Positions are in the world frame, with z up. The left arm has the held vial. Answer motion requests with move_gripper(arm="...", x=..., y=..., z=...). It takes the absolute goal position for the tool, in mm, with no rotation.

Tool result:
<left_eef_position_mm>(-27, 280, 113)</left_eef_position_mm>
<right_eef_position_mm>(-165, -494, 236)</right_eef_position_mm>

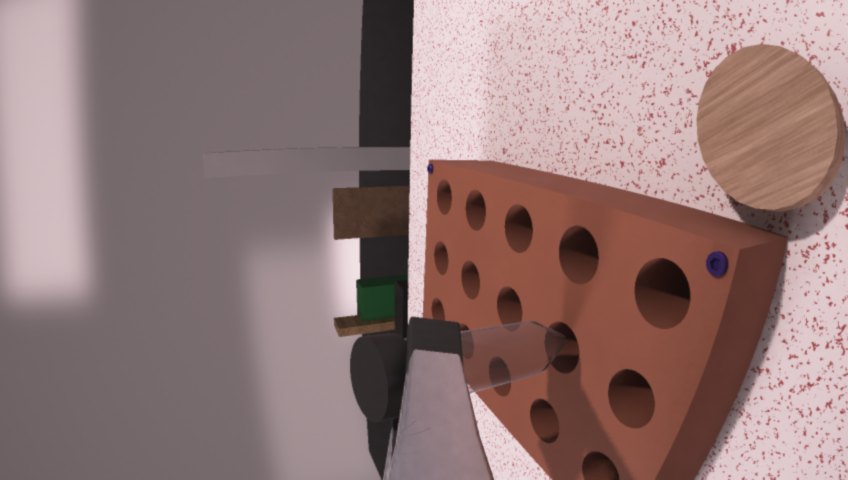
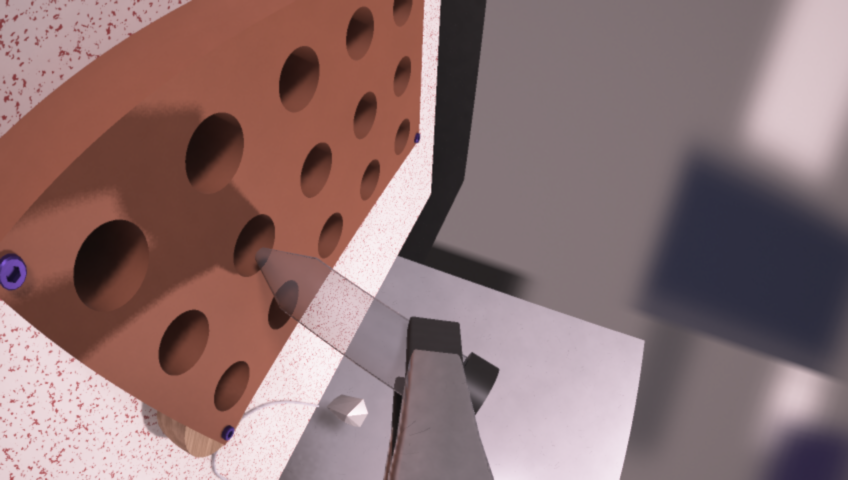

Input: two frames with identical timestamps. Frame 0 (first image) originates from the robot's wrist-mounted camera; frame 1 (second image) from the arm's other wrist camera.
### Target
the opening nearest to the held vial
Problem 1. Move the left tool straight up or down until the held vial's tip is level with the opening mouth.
move_gripper(arm="left", x=-27, y=280, z=112)
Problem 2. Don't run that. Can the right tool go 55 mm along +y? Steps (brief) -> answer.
Now at (-165, -494, 236)
Move by (0, 55, 0)
x: -165 + 0 = -165
y: -494 + 55 = -439
z: 236 + 0 = 236
So: move_gripper(arm="right", x=-165, y=-439, z=236)
